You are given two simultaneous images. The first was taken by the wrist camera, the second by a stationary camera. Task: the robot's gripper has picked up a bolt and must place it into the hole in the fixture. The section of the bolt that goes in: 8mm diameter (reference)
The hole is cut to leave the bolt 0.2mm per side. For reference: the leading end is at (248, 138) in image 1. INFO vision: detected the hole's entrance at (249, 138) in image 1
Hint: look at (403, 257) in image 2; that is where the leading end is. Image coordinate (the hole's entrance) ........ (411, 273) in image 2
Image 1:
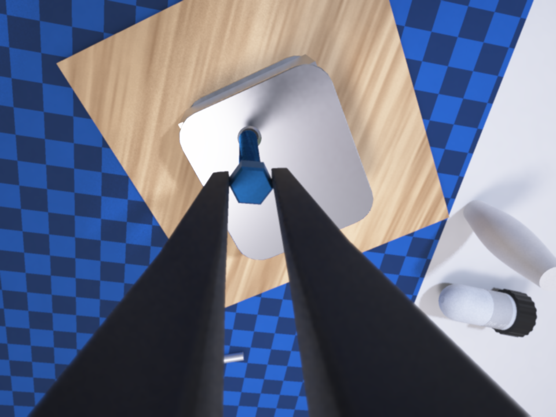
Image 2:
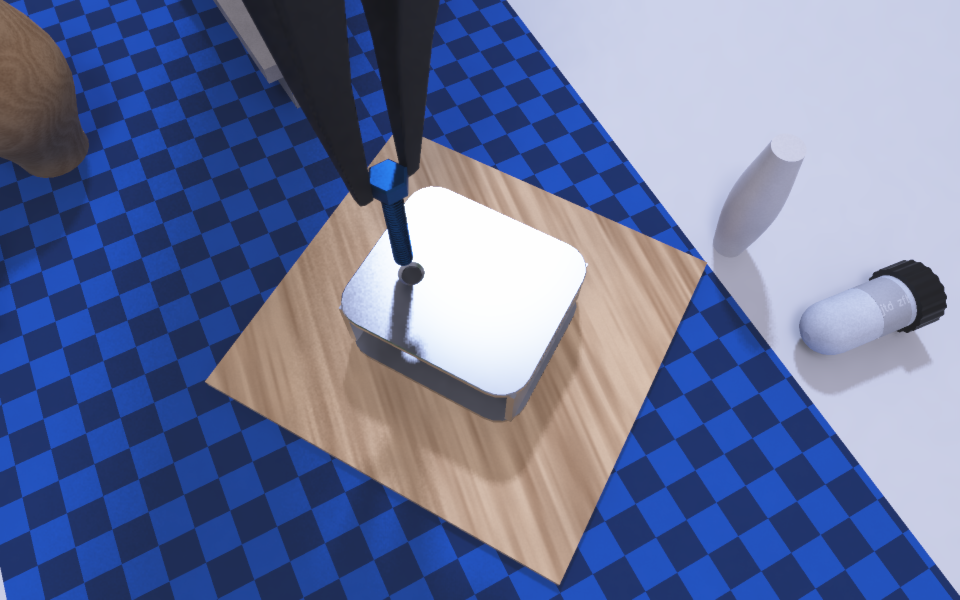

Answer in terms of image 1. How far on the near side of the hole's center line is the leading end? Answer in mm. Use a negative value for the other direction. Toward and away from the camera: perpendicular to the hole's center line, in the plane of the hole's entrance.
3
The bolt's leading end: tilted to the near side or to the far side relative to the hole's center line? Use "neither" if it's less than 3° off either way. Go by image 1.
neither
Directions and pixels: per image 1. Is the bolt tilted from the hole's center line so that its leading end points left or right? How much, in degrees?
0°
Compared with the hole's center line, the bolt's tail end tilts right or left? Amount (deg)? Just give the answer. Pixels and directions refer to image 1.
0°
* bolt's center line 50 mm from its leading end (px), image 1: (251, 182)
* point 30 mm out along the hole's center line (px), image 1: (251, 159)
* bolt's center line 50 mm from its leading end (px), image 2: (388, 181)
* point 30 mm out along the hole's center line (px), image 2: (403, 234)
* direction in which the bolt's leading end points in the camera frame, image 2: [0.00, 0.44, 0.90]
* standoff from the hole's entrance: 10 mm
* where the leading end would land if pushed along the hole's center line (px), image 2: (406, 270)
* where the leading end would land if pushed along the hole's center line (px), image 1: (247, 132)
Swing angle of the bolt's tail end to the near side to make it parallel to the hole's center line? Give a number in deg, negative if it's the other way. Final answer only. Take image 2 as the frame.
0
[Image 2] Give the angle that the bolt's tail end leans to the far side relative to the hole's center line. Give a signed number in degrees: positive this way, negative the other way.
0
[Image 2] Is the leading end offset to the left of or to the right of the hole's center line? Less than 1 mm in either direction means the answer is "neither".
left
